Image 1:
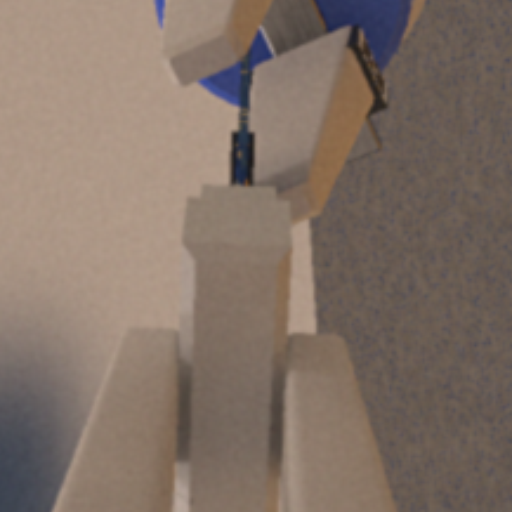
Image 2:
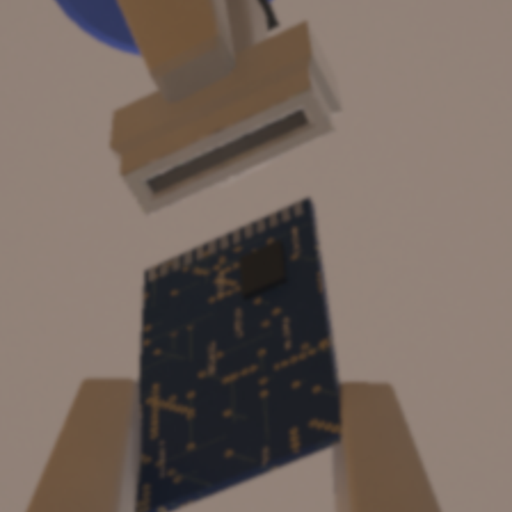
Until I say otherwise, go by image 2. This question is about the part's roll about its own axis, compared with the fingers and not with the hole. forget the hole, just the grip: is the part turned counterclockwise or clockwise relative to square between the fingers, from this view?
counterclockwise
